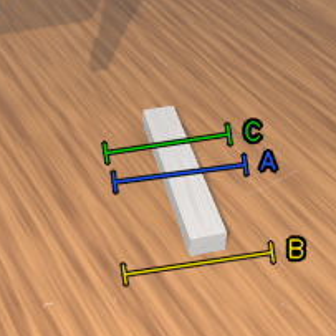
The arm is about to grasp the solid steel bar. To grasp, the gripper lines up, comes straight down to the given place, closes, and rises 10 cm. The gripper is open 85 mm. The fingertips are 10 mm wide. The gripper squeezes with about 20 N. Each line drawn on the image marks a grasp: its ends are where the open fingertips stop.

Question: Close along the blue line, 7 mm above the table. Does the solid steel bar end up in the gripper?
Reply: Yes.
